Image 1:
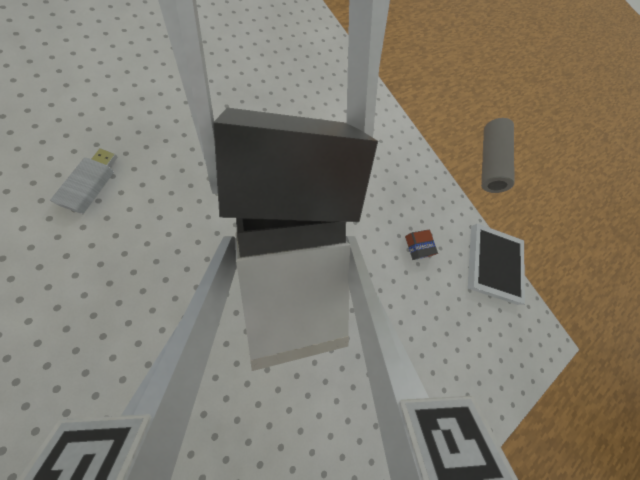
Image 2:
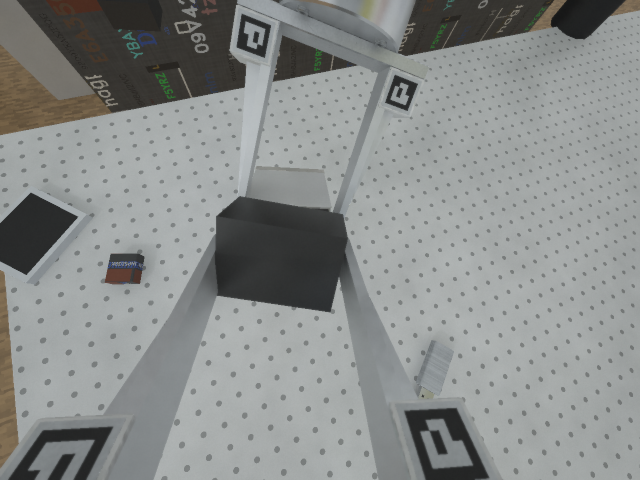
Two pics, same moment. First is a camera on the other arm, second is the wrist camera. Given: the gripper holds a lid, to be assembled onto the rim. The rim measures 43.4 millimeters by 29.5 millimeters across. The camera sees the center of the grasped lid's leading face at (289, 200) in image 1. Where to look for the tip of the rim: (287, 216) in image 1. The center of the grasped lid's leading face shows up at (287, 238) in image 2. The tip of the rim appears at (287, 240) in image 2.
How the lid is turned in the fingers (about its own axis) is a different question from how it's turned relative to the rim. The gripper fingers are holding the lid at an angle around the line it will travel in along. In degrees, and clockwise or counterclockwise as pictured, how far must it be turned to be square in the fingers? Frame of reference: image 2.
7 degrees, counterclockwise

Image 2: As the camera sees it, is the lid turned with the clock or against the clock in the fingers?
with

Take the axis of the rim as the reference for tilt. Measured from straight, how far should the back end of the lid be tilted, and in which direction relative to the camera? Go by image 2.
11°, away from the camera

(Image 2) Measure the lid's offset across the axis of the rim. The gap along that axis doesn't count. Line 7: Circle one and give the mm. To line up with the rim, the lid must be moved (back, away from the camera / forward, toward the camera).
Back, away from the camera, 8 mm

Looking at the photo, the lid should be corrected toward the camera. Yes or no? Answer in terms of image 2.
No

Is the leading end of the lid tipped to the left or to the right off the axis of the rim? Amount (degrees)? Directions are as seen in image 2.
right, 6°

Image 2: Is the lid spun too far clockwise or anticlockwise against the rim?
clockwise

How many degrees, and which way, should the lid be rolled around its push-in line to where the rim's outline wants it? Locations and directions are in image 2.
6° counterclockwise.
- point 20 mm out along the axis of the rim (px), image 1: (284, 169)
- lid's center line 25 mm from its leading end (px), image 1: (294, 135)
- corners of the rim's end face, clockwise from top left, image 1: (235, 212), (324, 204), (346, 220), (236, 233)
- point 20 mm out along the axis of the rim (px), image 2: (286, 265)
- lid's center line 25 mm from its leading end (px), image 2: (279, 262)
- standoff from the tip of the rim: 9 mm
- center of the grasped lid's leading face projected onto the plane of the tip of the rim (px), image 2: (287, 228)
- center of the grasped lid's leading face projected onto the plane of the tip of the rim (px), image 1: (290, 221)

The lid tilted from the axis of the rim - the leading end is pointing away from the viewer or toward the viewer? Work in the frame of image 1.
away

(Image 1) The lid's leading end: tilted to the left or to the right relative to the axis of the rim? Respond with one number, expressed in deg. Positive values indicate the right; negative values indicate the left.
-7

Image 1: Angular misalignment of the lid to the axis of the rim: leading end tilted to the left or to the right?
left
